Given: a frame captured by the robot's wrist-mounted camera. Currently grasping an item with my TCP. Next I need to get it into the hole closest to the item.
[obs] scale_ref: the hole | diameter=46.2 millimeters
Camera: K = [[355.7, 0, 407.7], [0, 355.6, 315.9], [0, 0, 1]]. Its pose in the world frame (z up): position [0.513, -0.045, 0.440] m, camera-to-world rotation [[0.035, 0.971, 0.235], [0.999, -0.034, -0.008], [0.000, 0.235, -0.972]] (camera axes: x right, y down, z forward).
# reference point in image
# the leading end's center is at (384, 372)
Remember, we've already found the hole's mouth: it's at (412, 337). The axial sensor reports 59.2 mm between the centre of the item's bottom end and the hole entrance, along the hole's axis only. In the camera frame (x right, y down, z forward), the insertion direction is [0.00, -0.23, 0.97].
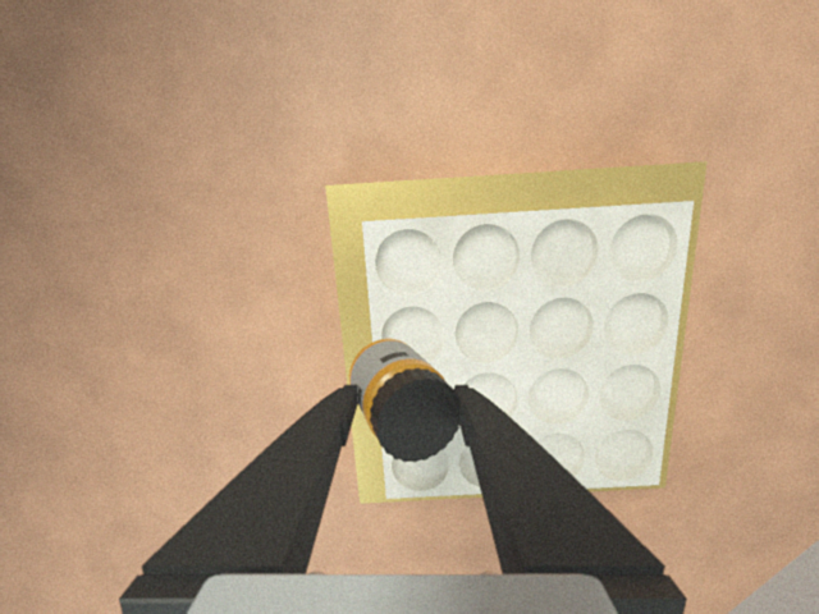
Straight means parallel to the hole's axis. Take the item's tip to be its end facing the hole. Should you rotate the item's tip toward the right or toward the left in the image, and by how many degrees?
Toward the right, 20°
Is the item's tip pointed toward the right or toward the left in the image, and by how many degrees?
Toward the left, 20°
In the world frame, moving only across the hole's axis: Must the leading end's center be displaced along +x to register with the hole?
no
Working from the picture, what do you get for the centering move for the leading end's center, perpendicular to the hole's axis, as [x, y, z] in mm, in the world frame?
[-2.0, 16.9, 0.0]
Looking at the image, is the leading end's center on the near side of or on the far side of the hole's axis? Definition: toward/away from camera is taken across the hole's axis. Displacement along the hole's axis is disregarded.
far side
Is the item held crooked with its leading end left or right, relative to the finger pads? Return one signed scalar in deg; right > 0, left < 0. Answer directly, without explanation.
-20
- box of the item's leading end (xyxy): [351, 340, 414, 402]
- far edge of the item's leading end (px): (382, 402)
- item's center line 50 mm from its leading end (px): (416, 414)
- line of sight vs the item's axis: 28°
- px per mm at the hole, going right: 1.4
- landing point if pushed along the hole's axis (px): (389, 340)
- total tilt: 20°
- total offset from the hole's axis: 17 mm
